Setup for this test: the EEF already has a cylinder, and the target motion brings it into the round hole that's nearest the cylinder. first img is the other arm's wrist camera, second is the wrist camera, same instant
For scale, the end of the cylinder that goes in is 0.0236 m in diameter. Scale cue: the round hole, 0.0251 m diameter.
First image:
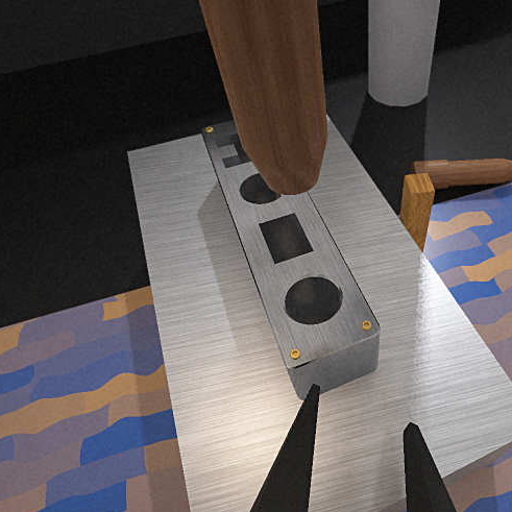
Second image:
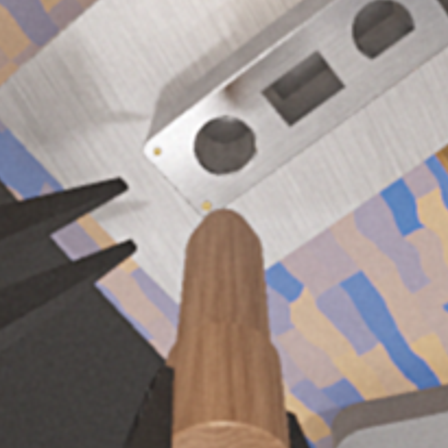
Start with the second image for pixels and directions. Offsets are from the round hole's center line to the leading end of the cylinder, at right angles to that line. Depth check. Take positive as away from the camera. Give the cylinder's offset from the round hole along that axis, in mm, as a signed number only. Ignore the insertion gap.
+1
